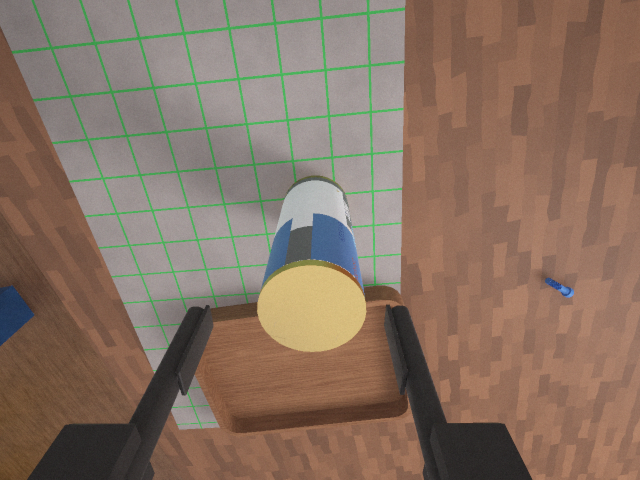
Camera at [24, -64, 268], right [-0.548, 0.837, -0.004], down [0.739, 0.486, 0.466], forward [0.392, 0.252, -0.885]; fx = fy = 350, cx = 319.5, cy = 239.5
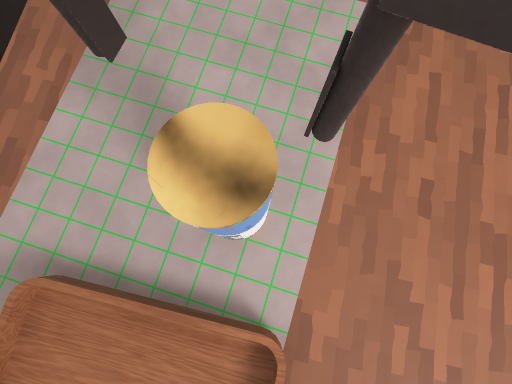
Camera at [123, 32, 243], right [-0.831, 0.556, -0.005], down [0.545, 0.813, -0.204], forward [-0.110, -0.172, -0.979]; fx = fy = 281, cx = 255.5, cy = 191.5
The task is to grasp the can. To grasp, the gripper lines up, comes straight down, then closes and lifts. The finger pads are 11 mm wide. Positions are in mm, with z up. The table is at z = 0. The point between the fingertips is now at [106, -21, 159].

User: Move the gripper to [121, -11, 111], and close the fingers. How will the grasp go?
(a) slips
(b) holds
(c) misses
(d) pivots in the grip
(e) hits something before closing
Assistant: b

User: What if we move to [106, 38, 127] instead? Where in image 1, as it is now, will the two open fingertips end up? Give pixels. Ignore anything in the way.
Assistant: [332, 324] and [464, 323]

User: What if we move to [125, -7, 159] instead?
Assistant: [223, 359] and [383, 358]

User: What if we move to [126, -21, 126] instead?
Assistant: [213, 298] and [350, 297]

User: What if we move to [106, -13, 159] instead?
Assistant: [230, 324] and [400, 323]
